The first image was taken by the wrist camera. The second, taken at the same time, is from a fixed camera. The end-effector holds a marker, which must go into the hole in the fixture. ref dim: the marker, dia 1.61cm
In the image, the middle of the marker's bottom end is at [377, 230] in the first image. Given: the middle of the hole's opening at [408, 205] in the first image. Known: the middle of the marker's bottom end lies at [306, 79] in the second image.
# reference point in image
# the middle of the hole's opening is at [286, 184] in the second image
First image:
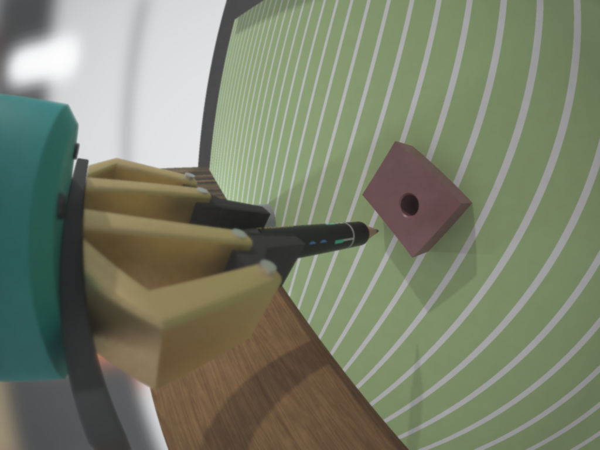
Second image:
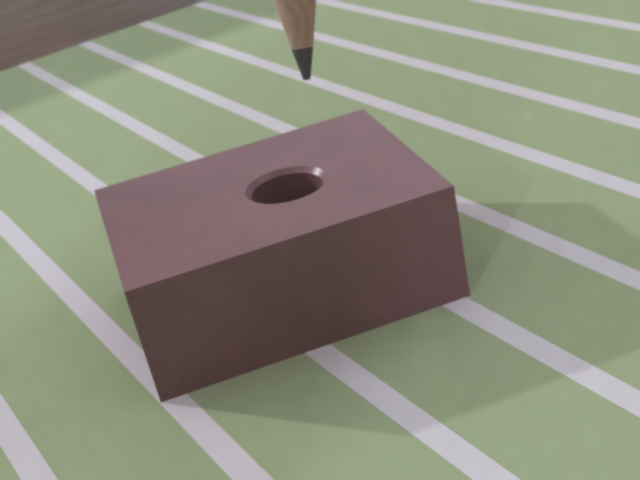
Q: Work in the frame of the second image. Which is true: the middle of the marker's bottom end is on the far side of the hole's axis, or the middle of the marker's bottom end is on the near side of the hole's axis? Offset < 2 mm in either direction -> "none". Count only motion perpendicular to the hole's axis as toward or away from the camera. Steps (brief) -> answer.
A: The second image: leading end at [306, 79], hole at [286, 184]
The first image: leading end at [377, 230], hole at [408, 205]
Let g be the gap along the axis, d the offset away from the second image's camera, and s the offset to the right in the second image
s ≈ 10.0 mm
In the second image it looks 21.2 mm out along the axis: 0.91 g + 0.4 d - 0.01 s = 21.2
In the first image it looks 24.6 mm out along the axis: 0.52 g - 0.73 d - 0.45 s = 24.6
Solving: g = 31.2 mm, d = -17.7 mm
So: Near side
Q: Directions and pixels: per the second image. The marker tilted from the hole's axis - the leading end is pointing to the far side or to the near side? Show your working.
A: If it were straight, the marker would be seen about 72° from end-on
It's seen about 83° from end-on
Its tail end leans 83 - 72 = 11° to the far side, so its leading end points to the near side
So: Near side
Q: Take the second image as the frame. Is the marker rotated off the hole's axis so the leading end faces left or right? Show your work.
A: Leading end at [306, 79]
10 mm back along its center line: [300, 33]
If it were straight, that would be at [297, 35]
The difference has a component of 3.1 px right
At about 4.66 px/mm, that's 3.1 / 4.66 = 0.7 mm
Its tail end leans asin(0.7 / 10) = 4° that way, so its leading end points left
So: Left
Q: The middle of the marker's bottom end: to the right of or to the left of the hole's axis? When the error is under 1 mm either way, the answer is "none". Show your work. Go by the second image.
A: Leading end at [306, 79], hole at [286, 184]
Gap along the axis ≈ 31.1 mm
Pushed straight in, it lands at [333, 205]
Its miss has a component of 41.8 px right
Scale that way ≈ 4.17 px/mm
Offset = 41.8 / 4.17 = 10.0 mm
So: Right
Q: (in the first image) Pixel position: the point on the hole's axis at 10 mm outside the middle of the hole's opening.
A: [402, 205]
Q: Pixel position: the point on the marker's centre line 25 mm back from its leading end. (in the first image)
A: [361, 233]
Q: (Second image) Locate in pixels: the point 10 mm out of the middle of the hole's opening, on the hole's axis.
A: [277, 147]
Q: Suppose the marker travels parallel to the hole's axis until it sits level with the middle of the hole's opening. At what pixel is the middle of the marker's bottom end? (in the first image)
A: [400, 226]
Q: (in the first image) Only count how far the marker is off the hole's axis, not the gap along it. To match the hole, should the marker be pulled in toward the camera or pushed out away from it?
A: Pulled in
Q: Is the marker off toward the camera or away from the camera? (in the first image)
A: away from the camera
